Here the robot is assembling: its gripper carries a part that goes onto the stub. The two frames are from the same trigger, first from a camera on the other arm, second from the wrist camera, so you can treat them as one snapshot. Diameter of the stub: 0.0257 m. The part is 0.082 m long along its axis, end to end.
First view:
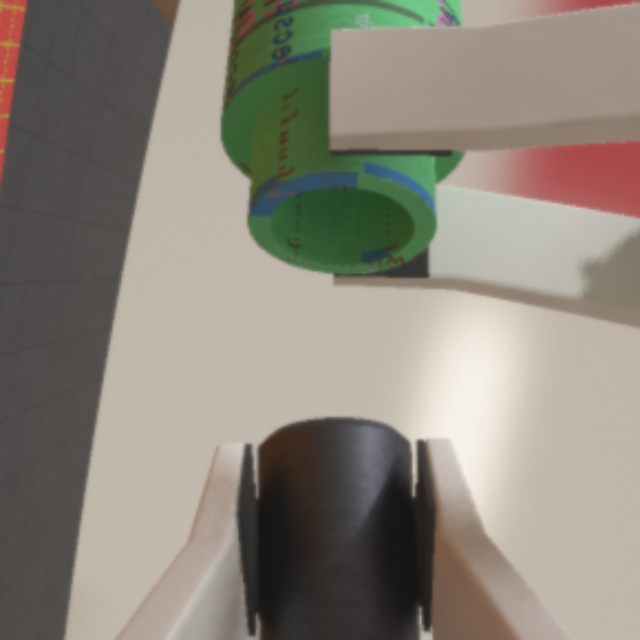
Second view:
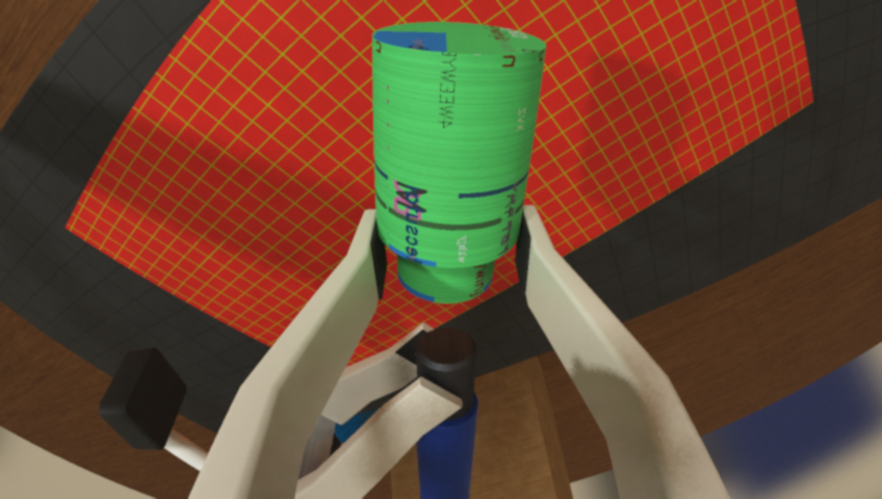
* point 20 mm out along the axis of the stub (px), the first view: (331, 329)
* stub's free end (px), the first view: (334, 438)
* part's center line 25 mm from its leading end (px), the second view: (448, 212)
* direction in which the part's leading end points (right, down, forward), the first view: [-0.03, 0.96, -0.27]

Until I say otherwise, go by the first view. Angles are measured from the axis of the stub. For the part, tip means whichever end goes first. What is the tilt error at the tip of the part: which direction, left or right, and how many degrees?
Left, 3°

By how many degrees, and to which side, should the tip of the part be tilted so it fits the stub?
3° to the right
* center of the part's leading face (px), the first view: (341, 228)
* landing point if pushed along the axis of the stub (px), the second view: (444, 349)
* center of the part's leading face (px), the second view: (445, 271)
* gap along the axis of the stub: 39.9 mm
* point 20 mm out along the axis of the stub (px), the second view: (446, 308)

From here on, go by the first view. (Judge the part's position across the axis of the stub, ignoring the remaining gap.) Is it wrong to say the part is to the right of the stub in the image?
No
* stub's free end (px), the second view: (446, 345)
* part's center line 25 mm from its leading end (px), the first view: (344, 121)
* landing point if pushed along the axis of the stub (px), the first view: (349, 437)

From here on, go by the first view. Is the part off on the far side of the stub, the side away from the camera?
No

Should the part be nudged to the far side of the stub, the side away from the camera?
Yes

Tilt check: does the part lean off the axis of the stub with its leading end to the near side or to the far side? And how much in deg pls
3° to the near side

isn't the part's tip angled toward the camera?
yes

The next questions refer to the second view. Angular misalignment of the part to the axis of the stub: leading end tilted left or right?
left
